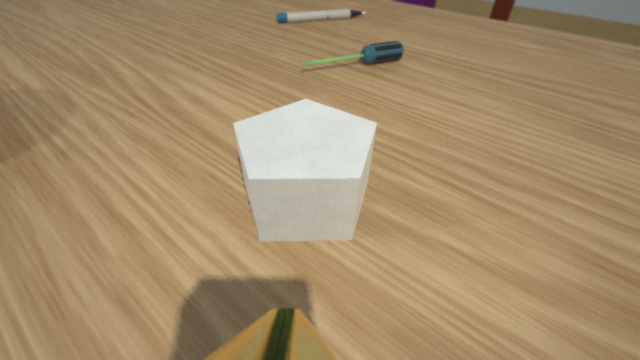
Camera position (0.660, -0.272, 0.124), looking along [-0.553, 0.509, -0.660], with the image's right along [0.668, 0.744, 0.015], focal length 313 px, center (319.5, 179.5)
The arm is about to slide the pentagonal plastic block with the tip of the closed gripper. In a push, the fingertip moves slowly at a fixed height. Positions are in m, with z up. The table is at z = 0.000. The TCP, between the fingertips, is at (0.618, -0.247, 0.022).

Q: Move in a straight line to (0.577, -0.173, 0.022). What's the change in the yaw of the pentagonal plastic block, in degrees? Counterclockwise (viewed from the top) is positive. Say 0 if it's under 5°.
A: 35

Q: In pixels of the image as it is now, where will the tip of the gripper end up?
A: (352, 165)

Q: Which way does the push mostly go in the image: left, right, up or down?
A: up

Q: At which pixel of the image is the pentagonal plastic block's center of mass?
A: (306, 168)

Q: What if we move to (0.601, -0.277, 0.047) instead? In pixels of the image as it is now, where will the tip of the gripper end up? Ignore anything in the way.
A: (150, 294)
